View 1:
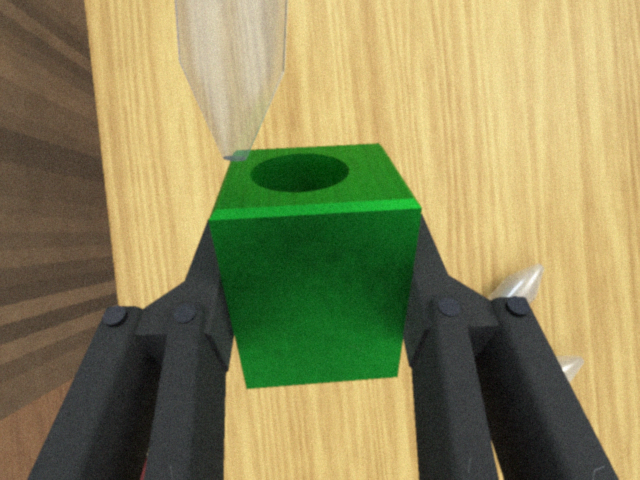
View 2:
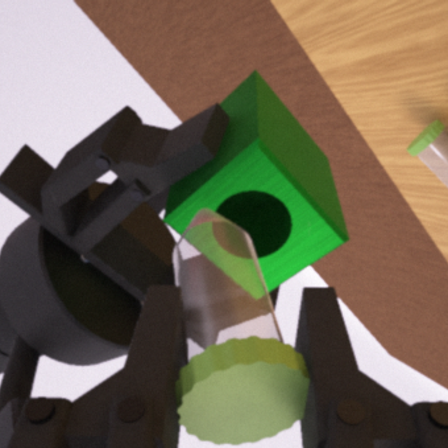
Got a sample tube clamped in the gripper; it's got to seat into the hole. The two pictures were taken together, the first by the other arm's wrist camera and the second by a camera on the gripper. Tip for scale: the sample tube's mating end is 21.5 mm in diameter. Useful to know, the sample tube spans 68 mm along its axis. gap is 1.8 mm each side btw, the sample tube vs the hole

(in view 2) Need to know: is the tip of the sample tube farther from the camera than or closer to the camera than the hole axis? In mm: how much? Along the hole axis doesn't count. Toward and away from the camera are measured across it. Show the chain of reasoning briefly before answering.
View 2: tip at (205, 216), hole at (251, 226)
View 1: tip at (234, 158), hole at (299, 170)
Let g be the gap along the axis, d the offset away from view 2's camera, and s the offset to the right in view 2
s ≈ -14.3 mm
In view 2 it looks -3.3 mm out along the axis: 0.55 g + 0.83 d + 0.07 s = -3.3
In view 1 it looks 3.6 mm out along the axis: 0.92 g - 0.27 d + 0.27 s = 3.6
Solving: g = 6.1 mm, d = -6.8 mm
Answer: 6.8 mm closer
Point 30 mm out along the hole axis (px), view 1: (291, 36)
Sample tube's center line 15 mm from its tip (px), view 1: (233, 88)
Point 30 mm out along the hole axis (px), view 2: (253, 289)
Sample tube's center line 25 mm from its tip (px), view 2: (216, 269)
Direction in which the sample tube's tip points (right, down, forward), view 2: [-0.16, -0.69, 0.70]
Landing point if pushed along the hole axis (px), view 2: (206, 205)
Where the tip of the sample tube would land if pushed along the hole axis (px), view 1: (238, 182)
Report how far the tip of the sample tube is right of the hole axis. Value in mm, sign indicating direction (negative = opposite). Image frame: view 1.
-15.3
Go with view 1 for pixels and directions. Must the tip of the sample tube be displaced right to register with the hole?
Yes
